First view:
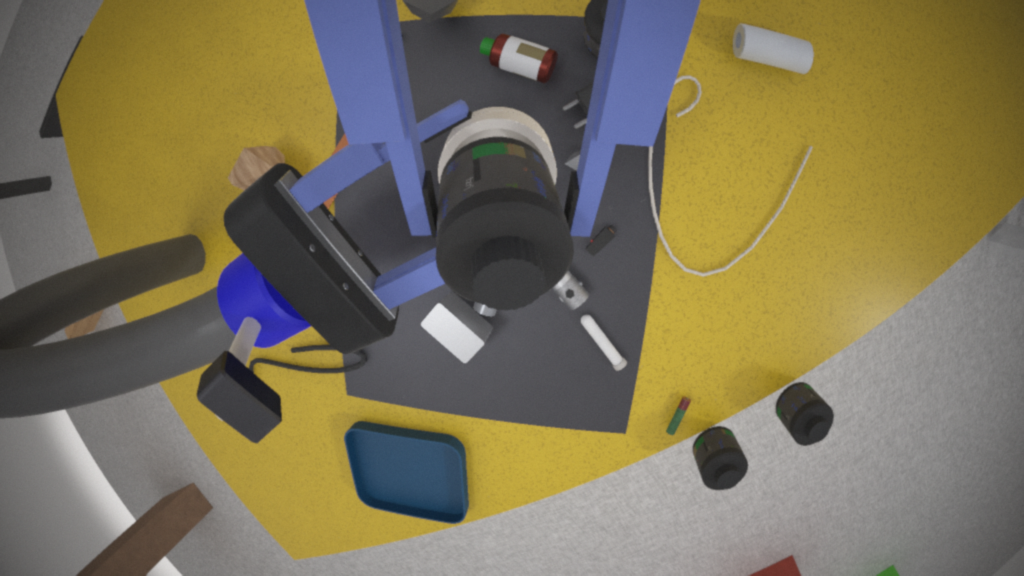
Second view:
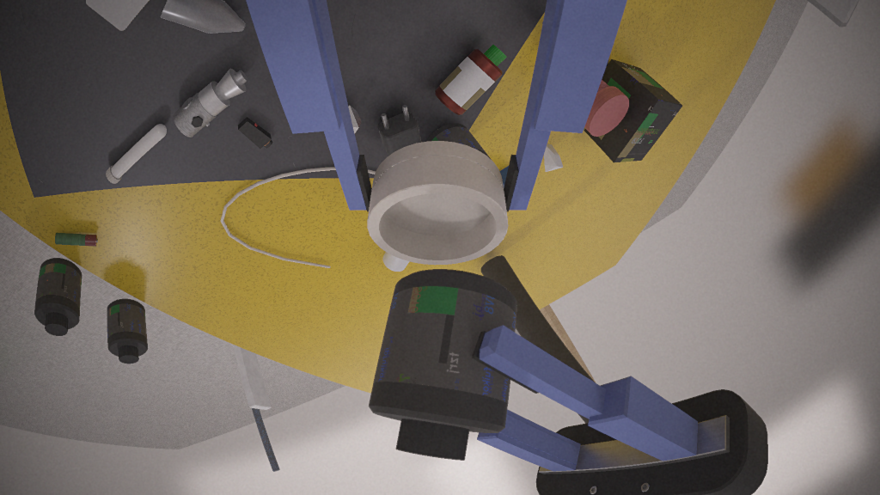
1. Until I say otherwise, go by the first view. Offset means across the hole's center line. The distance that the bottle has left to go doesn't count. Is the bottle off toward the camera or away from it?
toward
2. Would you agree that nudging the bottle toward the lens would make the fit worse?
Yes
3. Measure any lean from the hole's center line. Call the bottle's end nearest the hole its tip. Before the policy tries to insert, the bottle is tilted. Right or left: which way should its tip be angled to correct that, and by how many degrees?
Right, 5.2 degrees
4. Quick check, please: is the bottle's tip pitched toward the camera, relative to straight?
Yes
